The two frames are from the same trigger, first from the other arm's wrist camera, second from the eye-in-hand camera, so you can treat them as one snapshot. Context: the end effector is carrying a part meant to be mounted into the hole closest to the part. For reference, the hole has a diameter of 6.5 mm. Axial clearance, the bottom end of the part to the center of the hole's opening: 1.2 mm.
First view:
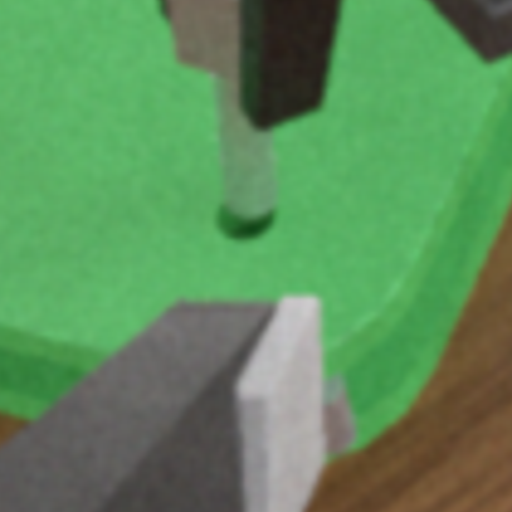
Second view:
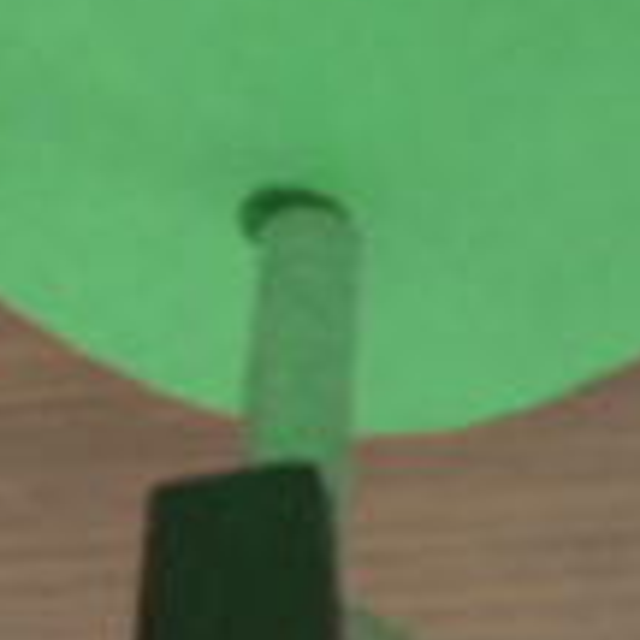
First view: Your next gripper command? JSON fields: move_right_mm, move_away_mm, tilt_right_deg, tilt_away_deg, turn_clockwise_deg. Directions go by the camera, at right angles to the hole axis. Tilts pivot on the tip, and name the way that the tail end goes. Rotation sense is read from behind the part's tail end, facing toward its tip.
{"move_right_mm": -1.1, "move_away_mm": -0.9, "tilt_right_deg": -6, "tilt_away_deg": -2, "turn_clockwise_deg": 0}

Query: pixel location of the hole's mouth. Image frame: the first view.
[246, 216]

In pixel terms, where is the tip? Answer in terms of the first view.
[251, 200]

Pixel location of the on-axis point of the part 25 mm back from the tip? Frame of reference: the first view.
[235, 39]

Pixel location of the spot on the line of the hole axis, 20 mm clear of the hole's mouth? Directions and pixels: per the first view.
[212, 100]

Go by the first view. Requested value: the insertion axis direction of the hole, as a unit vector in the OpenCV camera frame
[0.02, 0.59, 0.80]

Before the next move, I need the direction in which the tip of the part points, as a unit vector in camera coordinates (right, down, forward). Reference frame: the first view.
[-0.08, 0.65, 0.76]

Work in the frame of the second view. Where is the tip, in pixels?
[312, 235]

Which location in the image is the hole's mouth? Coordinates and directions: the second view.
[295, 225]

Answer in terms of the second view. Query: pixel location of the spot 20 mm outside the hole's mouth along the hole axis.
[219, 540]

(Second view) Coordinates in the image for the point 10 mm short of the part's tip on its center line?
[298, 387]

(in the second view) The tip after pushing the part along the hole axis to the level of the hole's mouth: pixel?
[316, 217]

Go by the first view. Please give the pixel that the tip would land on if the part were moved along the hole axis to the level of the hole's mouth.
[253, 206]

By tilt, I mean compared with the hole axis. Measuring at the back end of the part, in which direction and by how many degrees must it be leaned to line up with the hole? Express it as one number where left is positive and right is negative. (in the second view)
+6°

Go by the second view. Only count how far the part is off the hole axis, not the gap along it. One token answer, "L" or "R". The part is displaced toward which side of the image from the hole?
R

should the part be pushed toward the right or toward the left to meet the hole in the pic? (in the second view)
toward the left
